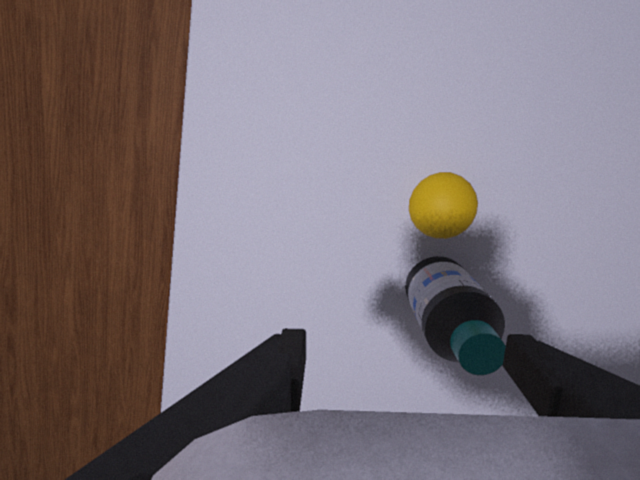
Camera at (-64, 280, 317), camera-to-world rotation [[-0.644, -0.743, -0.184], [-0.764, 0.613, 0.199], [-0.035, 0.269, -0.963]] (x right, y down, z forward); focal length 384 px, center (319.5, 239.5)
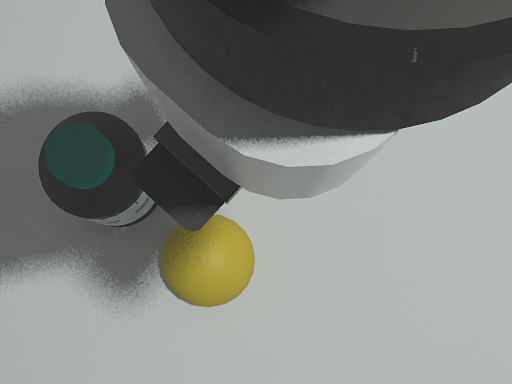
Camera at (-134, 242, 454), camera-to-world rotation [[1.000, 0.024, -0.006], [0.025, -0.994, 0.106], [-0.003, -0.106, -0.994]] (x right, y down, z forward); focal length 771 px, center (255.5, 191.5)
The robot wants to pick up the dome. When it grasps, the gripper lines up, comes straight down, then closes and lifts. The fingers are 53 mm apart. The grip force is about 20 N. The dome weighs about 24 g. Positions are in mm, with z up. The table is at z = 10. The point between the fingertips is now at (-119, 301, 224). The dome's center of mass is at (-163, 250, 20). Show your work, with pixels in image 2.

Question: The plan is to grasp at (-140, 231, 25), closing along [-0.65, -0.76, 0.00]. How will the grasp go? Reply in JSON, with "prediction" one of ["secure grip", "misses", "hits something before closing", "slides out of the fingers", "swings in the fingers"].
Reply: Open fingertips: (214, 330) and (278, 258)
Their height above the table: 15 mm
Way in: clear.
Between the pads: nothing. They close 4 mm to the side of it.
Answer: {"prediction": "misses"}
